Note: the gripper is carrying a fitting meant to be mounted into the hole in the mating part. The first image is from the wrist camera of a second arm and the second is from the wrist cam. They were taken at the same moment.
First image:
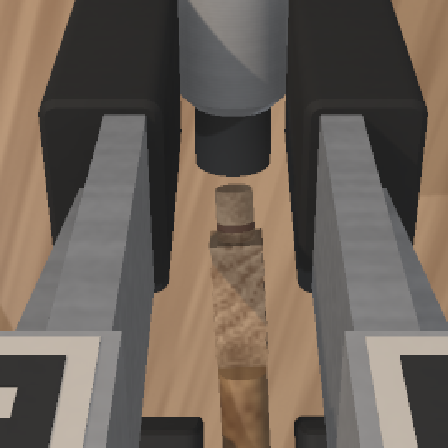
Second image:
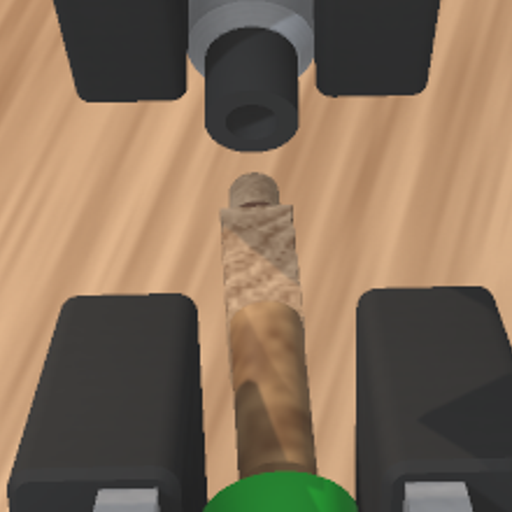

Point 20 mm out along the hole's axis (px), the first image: (233, 328)
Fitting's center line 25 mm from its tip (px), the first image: (245, 410)
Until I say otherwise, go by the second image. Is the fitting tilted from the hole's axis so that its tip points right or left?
Left
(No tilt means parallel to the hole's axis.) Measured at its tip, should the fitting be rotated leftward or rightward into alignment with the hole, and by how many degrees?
Rightward, 3°
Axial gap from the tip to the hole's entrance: 4.5 mm
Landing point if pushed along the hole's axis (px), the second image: (253, 145)
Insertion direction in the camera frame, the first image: [0.00, -0.93, -0.37]
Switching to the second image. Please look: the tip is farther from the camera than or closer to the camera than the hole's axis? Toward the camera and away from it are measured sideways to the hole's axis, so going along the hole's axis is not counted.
Farther
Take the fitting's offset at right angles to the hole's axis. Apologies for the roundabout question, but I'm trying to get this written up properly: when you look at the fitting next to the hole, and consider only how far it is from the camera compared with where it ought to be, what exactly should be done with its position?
Move it closer to the camera
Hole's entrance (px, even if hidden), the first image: (233, 160)
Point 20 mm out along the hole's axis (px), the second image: (253, 337)
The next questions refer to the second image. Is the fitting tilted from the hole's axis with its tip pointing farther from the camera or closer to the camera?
Farther
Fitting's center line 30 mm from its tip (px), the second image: (276, 485)
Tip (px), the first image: (233, 188)
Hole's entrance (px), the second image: (251, 122)
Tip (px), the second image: (253, 191)
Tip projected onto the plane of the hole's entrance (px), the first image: (233, 149)
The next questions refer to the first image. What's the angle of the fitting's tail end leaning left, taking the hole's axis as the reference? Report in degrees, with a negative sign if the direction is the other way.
-3
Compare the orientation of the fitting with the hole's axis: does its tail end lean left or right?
Right
